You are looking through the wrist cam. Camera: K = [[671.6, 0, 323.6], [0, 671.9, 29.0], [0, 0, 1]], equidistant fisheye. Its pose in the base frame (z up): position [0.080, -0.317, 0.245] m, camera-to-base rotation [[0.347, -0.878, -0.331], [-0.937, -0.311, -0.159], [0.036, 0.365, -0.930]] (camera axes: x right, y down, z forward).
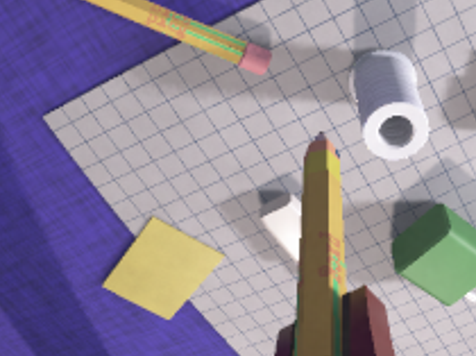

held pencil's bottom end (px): (321,132)
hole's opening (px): (396,131)
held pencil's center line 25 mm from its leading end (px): (321,172)
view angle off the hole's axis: 31.2°
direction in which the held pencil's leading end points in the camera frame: [0.00, -0.29, 0.96]
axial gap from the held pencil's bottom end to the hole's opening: 26.2 mm
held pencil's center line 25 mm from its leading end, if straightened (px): (324,178)
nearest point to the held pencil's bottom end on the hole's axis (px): (406,173)
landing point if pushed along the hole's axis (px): (319,93)

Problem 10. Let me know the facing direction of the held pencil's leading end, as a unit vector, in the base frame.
[-0.07, -0.06, -1.00]

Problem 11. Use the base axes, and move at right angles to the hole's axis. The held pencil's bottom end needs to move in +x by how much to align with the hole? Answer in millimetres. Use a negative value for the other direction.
-5.4

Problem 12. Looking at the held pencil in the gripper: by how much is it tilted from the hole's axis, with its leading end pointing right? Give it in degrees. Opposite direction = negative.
1.1

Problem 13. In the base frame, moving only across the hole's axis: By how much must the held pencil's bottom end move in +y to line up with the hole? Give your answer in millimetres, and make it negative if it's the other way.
-30.7

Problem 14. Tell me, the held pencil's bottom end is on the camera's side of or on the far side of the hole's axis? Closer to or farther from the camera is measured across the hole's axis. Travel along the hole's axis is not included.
camera's side

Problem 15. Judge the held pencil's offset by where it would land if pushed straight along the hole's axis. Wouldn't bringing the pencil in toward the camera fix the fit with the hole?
No

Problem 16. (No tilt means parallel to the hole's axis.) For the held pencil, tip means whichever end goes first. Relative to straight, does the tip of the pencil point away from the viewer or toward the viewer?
away

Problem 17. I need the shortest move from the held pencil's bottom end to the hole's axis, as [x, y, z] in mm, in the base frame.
[-5.4, -30.7, 0.0]
